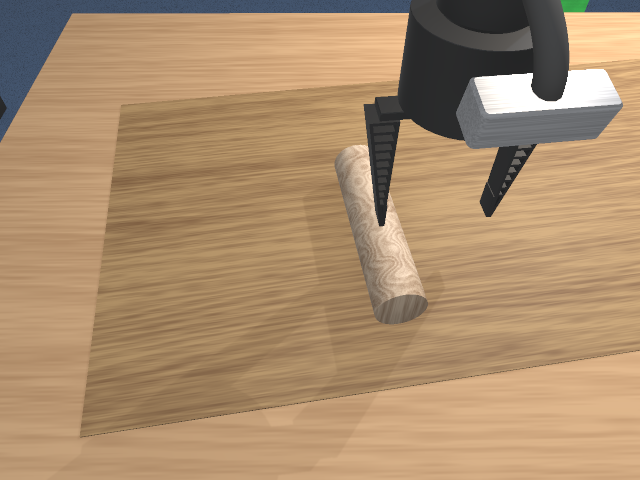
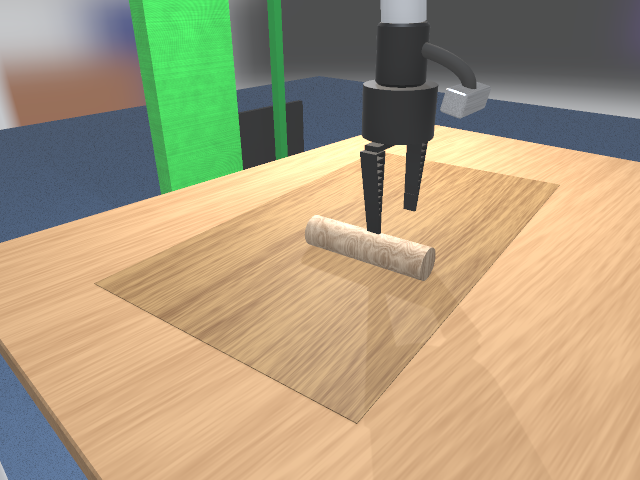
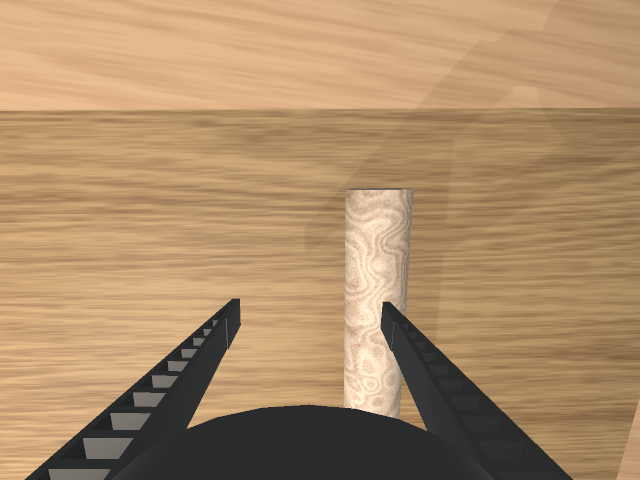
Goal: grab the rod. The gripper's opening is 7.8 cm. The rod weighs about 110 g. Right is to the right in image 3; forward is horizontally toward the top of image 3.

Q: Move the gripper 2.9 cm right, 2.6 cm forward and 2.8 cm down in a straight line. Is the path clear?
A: No.
